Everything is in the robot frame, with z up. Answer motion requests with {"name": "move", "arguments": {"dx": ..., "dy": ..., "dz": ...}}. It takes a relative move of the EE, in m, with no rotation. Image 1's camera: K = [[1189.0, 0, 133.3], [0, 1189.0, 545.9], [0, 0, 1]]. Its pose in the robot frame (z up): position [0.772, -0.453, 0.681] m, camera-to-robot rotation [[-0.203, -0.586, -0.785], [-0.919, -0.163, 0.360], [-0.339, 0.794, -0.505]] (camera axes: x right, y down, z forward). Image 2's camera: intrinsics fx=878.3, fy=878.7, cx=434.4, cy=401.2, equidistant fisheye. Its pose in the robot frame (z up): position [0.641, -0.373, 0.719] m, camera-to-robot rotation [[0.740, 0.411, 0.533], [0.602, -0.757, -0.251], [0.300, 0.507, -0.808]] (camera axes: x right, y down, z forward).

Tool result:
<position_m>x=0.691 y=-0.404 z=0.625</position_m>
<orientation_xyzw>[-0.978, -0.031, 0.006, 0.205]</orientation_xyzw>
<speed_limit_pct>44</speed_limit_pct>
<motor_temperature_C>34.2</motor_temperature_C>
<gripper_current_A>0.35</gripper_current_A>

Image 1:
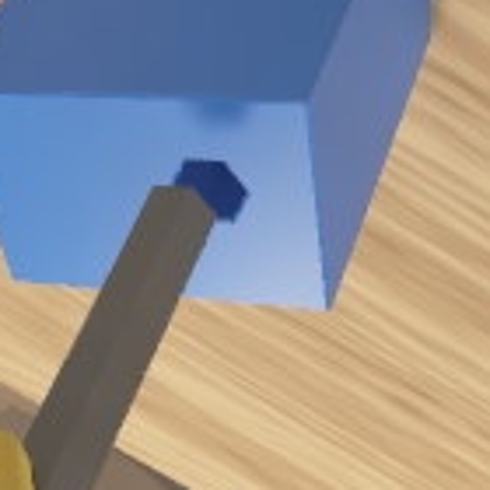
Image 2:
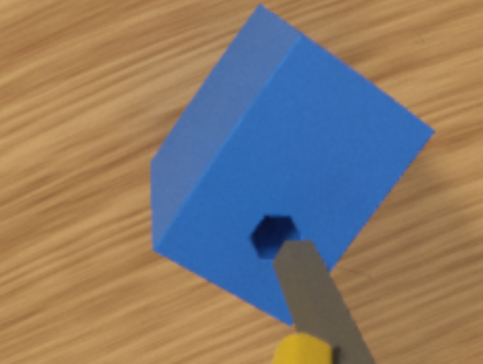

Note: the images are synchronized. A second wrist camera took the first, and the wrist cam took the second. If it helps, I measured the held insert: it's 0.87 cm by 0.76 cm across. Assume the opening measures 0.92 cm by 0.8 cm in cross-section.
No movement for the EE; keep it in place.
{"name": "move", "arguments": {"dx": 0.000, "dy": 0.000, "dz": 0.000}}
